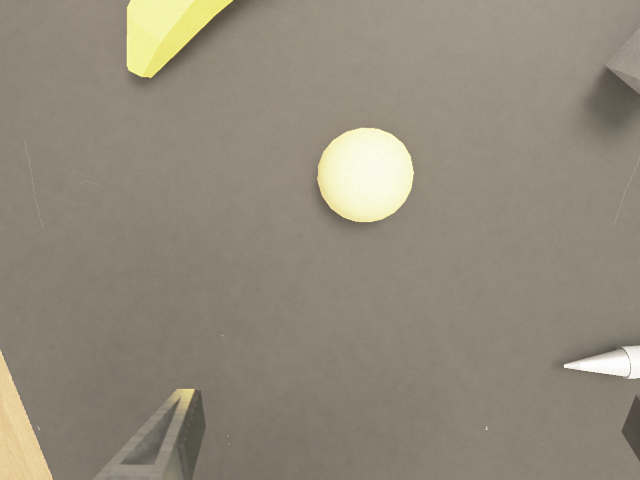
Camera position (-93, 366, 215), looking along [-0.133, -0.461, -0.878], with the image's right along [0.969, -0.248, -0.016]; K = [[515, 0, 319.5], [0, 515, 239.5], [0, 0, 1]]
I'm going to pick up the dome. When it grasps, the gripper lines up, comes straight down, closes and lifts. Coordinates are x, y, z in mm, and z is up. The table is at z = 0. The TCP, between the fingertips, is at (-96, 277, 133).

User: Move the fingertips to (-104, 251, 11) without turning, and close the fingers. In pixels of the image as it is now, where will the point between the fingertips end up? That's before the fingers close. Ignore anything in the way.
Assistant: (367, 246)

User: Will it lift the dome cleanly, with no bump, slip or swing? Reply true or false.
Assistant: false
